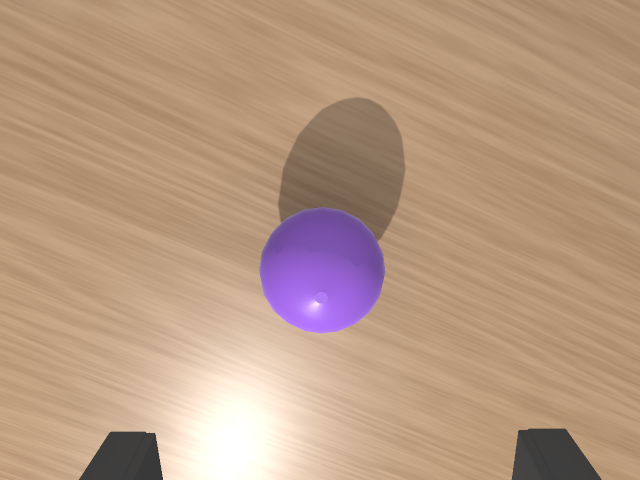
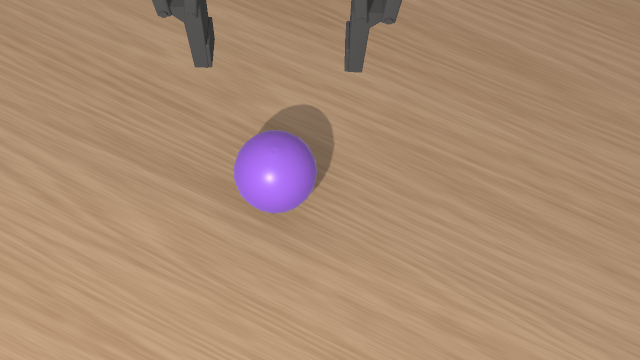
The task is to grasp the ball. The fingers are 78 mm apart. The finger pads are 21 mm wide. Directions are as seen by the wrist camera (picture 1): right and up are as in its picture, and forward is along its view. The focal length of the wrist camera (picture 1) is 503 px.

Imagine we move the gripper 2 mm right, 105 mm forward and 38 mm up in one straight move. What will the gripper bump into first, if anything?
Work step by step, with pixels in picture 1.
Path of the gripper's tip: (335, 468) to (332, 269)
Height above the table: 158 mm to 46 mm
Nothing is in the way.
Answer: Nothing

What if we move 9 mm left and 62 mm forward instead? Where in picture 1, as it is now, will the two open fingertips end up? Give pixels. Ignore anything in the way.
(191, 388) and (416, 386)

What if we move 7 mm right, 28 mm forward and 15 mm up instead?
(220, 370) and (500, 367)

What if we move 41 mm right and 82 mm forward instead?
(333, 372) and (536, 370)

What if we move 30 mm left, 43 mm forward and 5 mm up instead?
(109, 389) and (361, 387)
